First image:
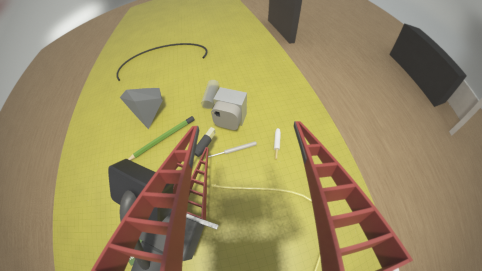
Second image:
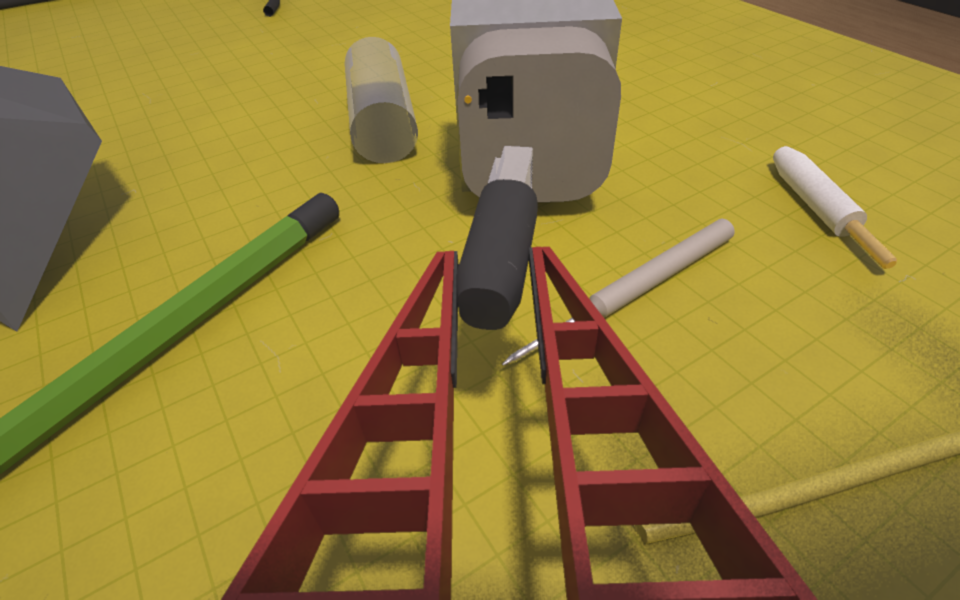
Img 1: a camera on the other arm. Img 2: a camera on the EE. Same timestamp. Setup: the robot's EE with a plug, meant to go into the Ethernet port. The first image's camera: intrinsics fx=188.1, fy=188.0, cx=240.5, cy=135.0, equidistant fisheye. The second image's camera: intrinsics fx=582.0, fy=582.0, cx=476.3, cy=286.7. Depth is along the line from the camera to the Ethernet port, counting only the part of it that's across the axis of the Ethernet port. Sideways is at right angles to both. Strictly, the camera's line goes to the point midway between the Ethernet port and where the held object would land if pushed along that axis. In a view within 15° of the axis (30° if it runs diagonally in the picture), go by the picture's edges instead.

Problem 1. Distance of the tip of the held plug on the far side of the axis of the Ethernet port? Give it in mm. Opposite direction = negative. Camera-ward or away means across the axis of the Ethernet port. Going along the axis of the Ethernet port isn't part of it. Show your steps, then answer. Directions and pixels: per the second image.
The second image: tip at (518, 167), Ethernet port at (500, 97)
The first image: tip at (213, 130), Ethernet port at (217, 114)
Let g be the gap along the axis, d the offset away from the second image's camera, and s the offset to the right in the second image
s ≈ 3.2 mm
In the second image it looks 16.1 mm out along the axis: 0.45 g + 0.89 d - 0.02 s = 16.1
In the first image it looks 24.2 mm out along the axis: 0.83 g + 0.5 d - 0.25 s = 24.2
Solving: g = 27.6 mm, d = 4.2 mm
Final answer: 4.2
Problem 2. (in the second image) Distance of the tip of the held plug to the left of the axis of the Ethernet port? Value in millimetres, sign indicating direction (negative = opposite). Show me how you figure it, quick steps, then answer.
Tip at (518, 167), Ethernet port at (500, 97)
Gap along the axis ≈ 27.4 mm
Pushed straight in, it lands at (513, 111)
Its miss has a component of 11.9 px to the right
Scale that way ≈ 3.72 px/mm
Offset = 11.9 / 3.72 = 3.2 mm
Final answer: -3.2
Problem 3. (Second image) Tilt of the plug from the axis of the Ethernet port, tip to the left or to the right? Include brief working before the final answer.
Tip at (518, 167)
30 mm back along its center line: (498, 249)
If it were straight, that would be at (526, 249)
The difference has a component of 28.3 px to the left
At about 4.94 px/mm, that's 28.3 / 4.94 = 5.7 mm
Its rear end leans asin(5.7 / 30) = 11° that way, so its tip points to the right
Final answer: right
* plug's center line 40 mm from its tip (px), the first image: (198, 150)
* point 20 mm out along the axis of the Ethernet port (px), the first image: (212, 124)
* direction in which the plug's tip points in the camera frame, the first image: [0.48, -0.75, 0.46]
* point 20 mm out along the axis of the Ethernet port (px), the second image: (502, 136)
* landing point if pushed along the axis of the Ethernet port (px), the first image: (220, 116)
